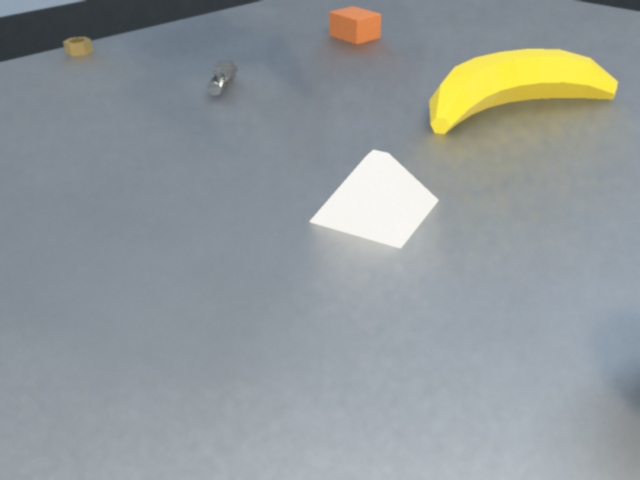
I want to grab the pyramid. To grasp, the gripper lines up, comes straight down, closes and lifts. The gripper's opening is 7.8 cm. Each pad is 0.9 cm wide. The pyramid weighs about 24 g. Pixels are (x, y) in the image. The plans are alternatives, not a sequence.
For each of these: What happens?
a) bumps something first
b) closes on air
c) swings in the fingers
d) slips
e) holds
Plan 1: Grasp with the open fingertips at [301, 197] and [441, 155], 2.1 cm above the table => d
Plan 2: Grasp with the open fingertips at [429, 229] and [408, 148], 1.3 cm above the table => d
